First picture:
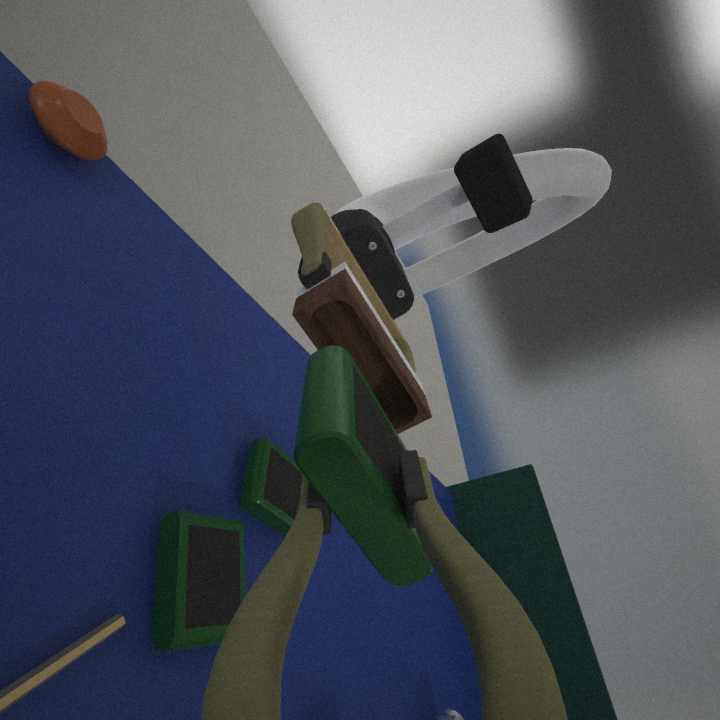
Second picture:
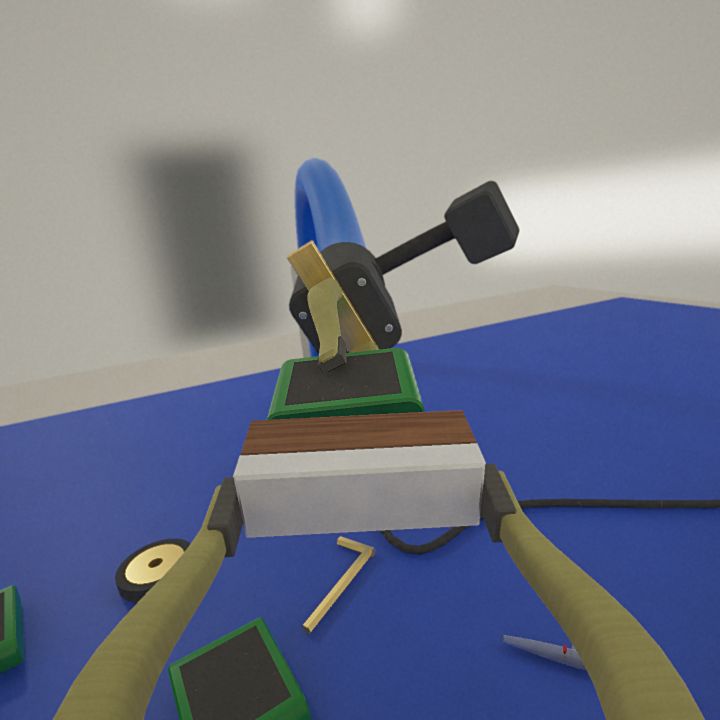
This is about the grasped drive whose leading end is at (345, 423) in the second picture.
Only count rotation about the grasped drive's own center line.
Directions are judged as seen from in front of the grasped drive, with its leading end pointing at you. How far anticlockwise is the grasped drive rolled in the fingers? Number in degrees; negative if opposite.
-24
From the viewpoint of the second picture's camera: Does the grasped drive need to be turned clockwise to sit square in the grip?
no
